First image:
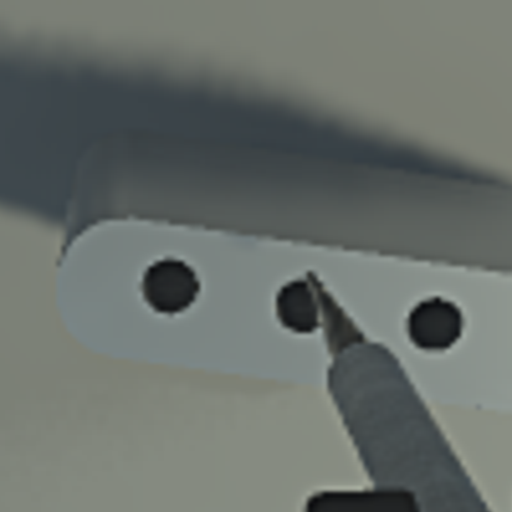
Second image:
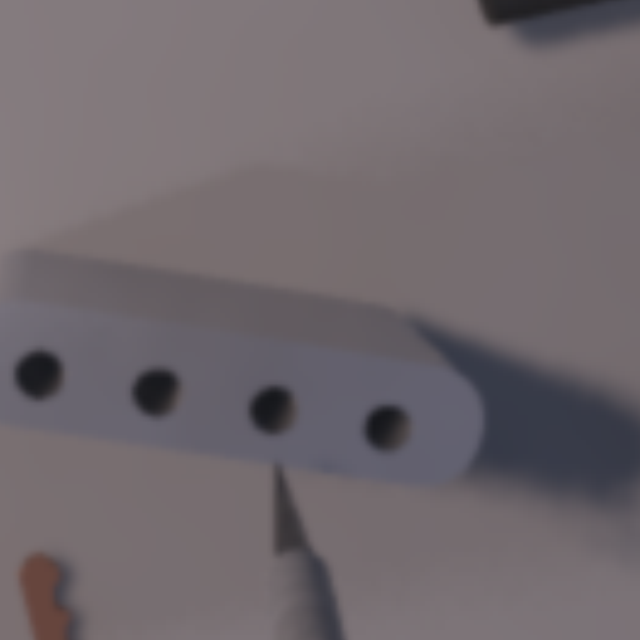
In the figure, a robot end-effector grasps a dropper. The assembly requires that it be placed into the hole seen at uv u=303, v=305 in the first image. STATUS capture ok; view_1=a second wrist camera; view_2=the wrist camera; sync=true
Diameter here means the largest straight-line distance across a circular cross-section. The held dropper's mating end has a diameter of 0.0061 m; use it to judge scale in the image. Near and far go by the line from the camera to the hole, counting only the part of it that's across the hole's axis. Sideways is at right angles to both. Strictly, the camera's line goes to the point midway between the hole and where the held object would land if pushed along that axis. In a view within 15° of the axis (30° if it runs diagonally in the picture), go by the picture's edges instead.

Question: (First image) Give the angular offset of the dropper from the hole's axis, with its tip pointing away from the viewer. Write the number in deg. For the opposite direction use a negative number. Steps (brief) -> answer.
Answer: If it were straight, the dropper would be seen about 17° from end-on
It's seen about 16° from end-on
Its rear end leans 17 - 16 = 1° toward the viewer, so its tip points away from the viewer
Answer: 1

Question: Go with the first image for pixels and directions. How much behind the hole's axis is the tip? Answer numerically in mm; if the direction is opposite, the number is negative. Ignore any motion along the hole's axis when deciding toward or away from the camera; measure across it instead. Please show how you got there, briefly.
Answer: The first image: tip at x=309, y=274, hole at x=303, y=305
The second image: tip at x=277, y=466, hole at x=274, y=410
Let g be the gap along the axis, d the offset away from the first image's camera, and s the offset to the right in the first image
s ≈ 1.9 mm
In the first image it looks -4.0 mm out along the axis: 0.31 g + 0.95 d - 0.01 s = -4.0
In the second image it looks 8.2 mm out along the axis: 0.27 g - 0.94 d - 0.22 s = 8.2
Solving: g = 8.1 mm, d = -6.8 mm
Answer: -6.8

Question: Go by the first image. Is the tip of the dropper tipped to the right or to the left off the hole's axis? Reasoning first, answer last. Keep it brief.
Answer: Tip at x=309, y=274
50 mm back along its center line: x=367, y=382
If it were straight, that would be at x=341, y=402
The difference has a component of 29.8 px to the right
At about 8.79 px/mm, that's 29.8 / 8.79 = 3.4 mm
Its rear end leans asin(3.4 / 50) = 4° that way, so its tip points to the left
Answer: left

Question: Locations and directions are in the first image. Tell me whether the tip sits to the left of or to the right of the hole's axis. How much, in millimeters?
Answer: right, 1.9 mm
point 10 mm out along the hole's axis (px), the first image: x=308, y=328
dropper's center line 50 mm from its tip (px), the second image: x=299, y=585
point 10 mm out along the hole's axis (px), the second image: x=281, y=425
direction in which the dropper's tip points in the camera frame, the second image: [0.01, -0.36, 0.93]
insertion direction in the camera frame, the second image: [-0.05, -0.31, 0.95]
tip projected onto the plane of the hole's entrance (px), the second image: x=271, y=452
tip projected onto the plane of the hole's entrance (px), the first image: x=305, y=258

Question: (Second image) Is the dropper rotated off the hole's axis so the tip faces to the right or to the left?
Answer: right

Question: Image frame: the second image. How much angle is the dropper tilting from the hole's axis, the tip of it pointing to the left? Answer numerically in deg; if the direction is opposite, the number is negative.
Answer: -4
